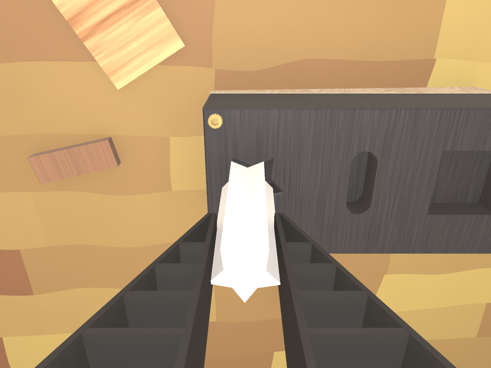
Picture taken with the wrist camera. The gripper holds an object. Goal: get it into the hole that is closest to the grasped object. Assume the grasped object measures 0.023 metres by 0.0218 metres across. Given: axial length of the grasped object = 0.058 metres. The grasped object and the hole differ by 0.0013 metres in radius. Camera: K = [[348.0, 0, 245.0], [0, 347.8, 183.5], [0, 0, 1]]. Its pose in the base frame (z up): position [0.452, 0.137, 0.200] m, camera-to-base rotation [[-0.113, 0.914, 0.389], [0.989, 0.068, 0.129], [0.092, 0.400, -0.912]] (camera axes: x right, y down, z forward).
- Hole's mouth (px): (253, 184)
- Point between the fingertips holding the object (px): (245, 227)
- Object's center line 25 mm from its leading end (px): (246, 212)
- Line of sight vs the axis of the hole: 24°
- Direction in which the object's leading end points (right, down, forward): [0.02, -0.50, 0.87]
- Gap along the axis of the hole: 8 mm
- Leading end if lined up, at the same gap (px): (253, 191)
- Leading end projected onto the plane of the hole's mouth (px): (247, 173)

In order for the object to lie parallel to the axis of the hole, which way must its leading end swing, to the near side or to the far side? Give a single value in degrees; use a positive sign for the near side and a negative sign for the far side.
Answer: -6

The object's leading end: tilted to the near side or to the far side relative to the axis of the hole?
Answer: Near side

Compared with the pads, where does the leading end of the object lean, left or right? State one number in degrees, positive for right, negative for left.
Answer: 1

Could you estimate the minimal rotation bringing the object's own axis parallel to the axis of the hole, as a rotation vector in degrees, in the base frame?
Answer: [0, -6, -1]

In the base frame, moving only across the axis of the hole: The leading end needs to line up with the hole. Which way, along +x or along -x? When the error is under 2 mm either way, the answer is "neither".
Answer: +x

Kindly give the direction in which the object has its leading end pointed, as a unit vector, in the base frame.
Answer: [-0.12, 0.10, -0.99]

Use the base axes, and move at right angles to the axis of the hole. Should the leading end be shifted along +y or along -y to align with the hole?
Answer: +y

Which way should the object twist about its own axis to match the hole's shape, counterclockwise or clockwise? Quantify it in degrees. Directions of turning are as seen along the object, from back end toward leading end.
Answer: 0°

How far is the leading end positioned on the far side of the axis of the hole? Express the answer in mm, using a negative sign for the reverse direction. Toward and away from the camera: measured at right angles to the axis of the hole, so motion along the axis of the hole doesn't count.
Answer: -5

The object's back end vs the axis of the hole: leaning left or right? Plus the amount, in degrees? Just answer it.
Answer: Left, 1°

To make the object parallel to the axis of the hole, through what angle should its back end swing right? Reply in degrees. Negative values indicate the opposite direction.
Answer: 1
